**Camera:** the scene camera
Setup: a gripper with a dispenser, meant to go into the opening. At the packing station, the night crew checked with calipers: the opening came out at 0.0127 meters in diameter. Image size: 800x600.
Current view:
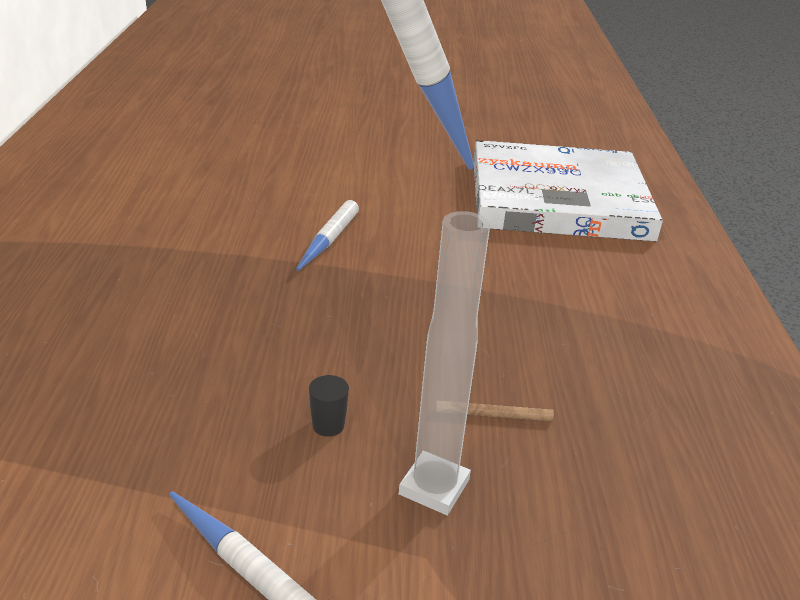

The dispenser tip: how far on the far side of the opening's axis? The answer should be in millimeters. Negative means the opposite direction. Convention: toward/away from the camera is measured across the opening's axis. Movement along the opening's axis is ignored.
1
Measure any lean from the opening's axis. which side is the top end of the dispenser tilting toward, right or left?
left
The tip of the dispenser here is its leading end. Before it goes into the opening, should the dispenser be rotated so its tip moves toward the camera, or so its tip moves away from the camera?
It should be rotated so its tip moves toward the camera.
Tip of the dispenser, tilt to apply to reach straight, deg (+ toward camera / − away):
14.0°
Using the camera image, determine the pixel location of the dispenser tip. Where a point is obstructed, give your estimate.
(471, 167)
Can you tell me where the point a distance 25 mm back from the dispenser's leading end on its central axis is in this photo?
(448, 111)
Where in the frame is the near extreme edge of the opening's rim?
(465, 230)
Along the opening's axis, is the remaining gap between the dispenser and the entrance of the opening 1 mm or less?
no
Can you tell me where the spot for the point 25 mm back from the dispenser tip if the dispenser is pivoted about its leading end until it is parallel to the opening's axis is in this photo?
(479, 101)
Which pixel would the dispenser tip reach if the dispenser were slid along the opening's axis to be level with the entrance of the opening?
(464, 221)
